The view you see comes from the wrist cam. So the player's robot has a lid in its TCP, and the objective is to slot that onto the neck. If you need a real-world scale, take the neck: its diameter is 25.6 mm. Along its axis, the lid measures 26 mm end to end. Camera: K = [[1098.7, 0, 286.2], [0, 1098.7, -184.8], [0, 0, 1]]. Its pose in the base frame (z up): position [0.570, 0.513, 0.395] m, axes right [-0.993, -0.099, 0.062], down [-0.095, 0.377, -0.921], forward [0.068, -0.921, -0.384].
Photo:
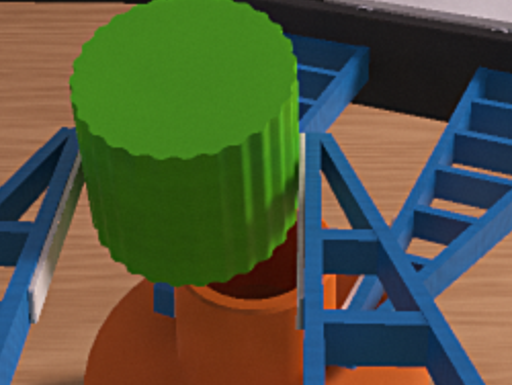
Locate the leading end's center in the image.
(196, 194)
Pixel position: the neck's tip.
(254, 247)
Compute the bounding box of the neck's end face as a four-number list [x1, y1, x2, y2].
[175, 192, 332, 309]
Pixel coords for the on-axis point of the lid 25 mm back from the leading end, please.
(184, 72)
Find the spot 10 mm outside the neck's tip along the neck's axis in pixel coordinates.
(253, 196)
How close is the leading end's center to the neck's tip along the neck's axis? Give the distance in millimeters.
12.9 mm
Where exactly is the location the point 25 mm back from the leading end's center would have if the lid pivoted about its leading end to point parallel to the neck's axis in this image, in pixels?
(190, 53)
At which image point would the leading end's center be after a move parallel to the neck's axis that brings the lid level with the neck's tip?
(199, 261)
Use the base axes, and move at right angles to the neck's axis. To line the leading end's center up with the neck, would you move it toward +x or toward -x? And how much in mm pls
-x, 8.1 mm
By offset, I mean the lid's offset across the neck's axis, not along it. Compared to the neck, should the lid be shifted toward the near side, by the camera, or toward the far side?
Toward the far side, 2.3 mm.
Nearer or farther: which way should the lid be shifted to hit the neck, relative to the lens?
Farther
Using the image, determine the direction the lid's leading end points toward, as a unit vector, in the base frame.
[-0.07, -0.17, -0.98]
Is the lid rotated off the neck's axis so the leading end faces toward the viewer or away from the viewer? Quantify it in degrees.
Away, 10 deg
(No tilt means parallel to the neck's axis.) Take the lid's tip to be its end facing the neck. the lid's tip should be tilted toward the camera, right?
yes
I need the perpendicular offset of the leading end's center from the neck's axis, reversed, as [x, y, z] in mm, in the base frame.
[-8.1, -3.7, 0.5]
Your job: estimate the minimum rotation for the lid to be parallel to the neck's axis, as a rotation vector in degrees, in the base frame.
[10, 0, -1]
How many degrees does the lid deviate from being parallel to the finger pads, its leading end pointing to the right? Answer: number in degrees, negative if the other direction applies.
2
